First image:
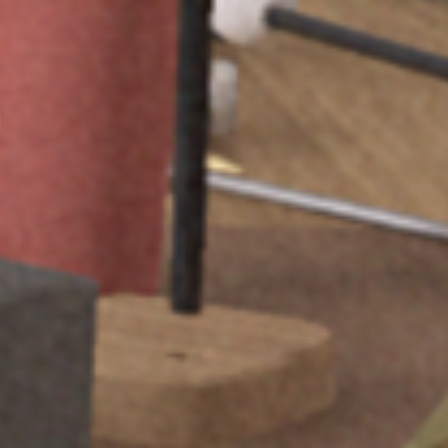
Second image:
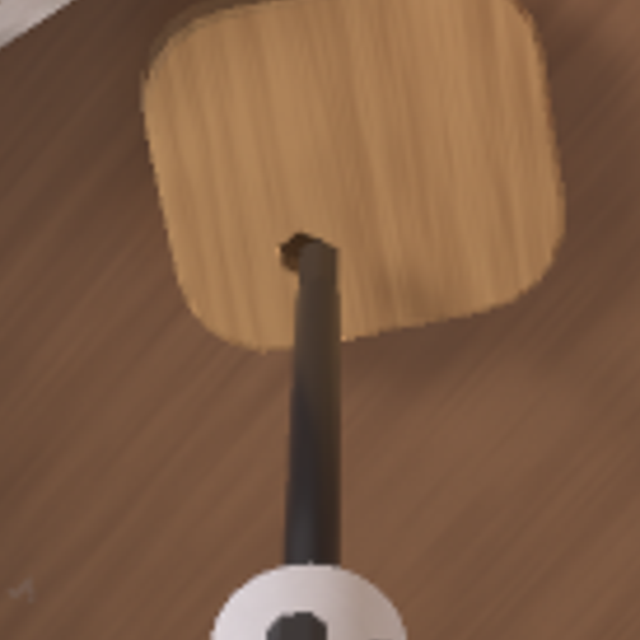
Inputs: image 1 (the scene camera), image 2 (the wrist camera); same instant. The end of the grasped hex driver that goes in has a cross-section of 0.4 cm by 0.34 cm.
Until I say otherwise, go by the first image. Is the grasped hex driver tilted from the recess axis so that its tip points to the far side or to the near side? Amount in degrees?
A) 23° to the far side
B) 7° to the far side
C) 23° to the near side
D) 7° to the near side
B

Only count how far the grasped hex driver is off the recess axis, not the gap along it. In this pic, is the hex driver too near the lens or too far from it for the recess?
Too far

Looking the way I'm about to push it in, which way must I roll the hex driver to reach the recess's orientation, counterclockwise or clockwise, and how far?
Counterclockwise, 11°.
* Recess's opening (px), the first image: (185, 354)
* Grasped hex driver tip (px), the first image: (186, 312)
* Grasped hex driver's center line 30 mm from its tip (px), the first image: (194, 52)
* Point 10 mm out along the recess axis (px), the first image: (190, 266)
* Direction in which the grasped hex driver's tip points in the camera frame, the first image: [-0.08, 0.95, 0.31]
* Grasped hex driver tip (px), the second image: (319, 257)
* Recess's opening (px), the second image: (301, 254)
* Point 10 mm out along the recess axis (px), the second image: (312, 289)
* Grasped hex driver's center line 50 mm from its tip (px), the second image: (312, 511)
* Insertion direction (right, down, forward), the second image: [-0.15, -0.35, 0.92]
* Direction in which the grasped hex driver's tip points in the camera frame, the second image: [-0.04, -0.41, 0.91]
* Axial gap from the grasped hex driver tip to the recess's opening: 4.5 mm
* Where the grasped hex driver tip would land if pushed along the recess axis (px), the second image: (314, 243)
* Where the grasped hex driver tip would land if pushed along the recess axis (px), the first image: (184, 351)
